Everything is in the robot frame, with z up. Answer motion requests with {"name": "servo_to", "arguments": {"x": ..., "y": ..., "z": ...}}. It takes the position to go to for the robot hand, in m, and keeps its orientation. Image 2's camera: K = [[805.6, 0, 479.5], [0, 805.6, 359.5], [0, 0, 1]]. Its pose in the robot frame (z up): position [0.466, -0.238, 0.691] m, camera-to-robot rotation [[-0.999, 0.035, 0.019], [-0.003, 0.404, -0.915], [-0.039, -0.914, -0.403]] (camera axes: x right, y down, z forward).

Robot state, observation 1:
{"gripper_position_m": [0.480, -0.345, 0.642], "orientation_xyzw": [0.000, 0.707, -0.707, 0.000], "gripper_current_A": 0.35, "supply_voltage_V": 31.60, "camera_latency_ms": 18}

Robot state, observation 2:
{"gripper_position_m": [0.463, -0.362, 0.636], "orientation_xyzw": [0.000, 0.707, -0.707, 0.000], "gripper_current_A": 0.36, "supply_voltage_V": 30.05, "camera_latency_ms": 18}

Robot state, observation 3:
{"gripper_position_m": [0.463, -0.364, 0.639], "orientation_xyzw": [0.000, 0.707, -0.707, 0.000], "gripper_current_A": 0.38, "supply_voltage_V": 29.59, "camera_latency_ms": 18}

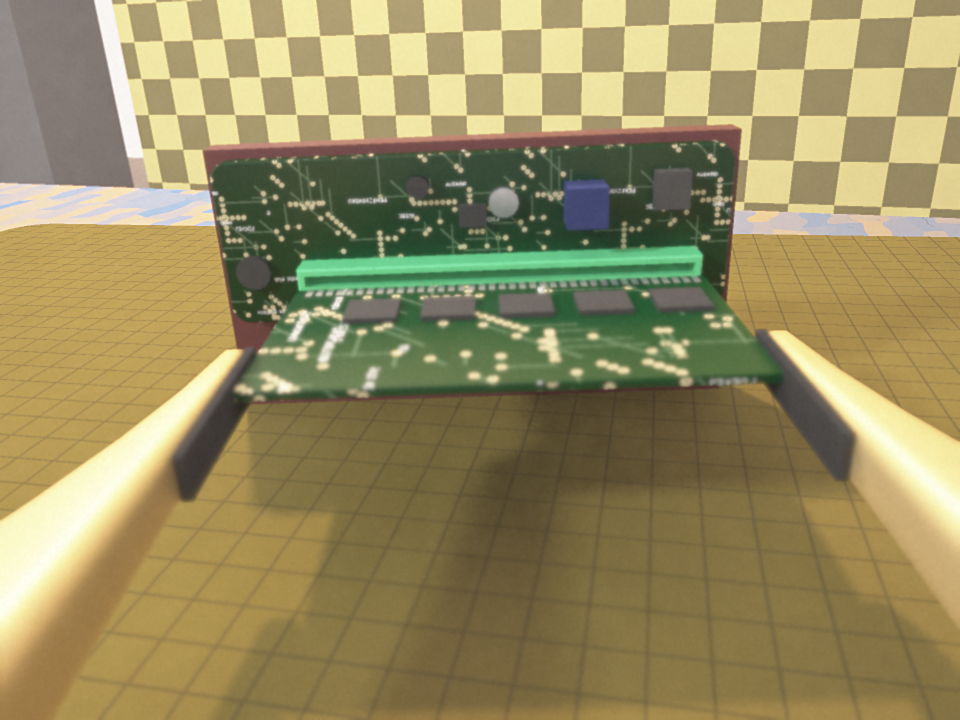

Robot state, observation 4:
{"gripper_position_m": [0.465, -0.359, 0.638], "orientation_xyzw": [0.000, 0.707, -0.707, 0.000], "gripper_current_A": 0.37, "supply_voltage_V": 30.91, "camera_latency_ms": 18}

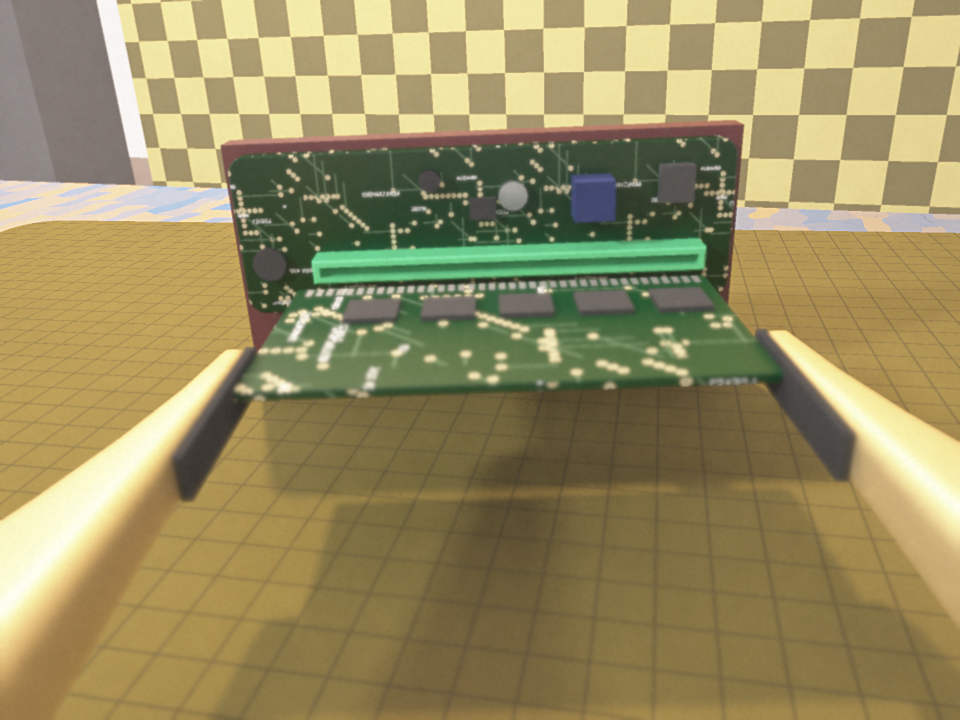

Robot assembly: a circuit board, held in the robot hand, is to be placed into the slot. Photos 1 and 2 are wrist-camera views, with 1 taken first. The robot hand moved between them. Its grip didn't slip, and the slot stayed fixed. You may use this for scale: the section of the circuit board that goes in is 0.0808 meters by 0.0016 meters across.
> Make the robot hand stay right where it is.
{"name": "servo_to", "arguments": {"x": 0.465, "y": -0.359, "z": 0.638}}
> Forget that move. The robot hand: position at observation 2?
[0.463, -0.362, 0.636]
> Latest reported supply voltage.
30.91 V
